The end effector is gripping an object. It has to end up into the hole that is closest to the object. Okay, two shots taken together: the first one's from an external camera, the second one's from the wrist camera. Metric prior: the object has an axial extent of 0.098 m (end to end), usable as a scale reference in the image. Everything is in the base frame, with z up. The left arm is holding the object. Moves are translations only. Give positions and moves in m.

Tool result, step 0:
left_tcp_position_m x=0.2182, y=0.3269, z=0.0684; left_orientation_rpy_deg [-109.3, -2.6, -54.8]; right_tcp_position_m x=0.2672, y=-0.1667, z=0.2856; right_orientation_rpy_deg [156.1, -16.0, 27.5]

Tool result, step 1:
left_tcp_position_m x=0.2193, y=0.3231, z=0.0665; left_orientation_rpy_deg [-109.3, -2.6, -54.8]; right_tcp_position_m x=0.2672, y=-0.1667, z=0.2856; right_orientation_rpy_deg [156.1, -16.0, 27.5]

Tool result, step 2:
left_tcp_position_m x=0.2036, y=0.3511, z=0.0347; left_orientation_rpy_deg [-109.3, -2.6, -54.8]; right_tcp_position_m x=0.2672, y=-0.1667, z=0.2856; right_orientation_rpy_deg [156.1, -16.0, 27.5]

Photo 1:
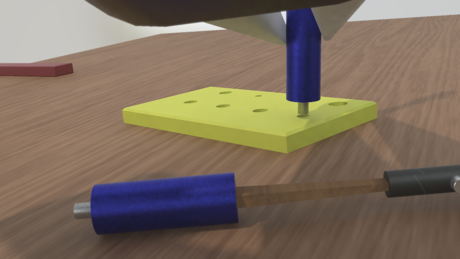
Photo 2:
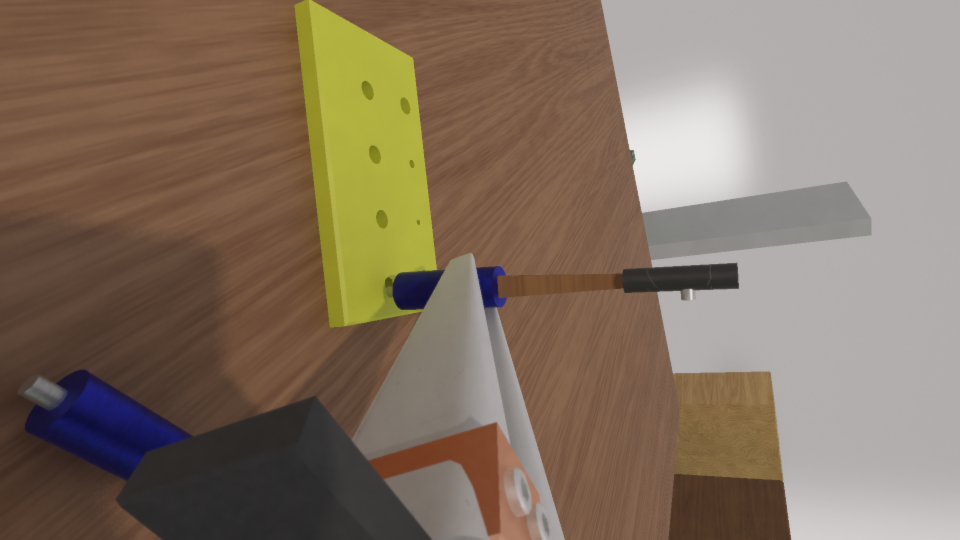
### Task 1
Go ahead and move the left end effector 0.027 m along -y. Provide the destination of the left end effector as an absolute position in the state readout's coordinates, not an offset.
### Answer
x=0.2036, y=0.3241, z=0.0347
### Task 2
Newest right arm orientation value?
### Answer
[156.1, -16.0, 27.5]
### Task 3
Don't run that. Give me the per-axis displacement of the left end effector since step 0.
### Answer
x=-0.0146, y=0.0242, z=-0.0337
